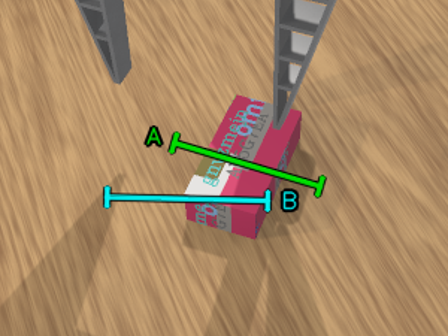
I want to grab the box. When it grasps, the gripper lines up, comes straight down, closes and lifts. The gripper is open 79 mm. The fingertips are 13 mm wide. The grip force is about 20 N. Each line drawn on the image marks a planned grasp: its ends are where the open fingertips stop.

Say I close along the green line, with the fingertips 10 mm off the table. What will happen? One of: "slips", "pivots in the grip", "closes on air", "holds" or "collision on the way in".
holds
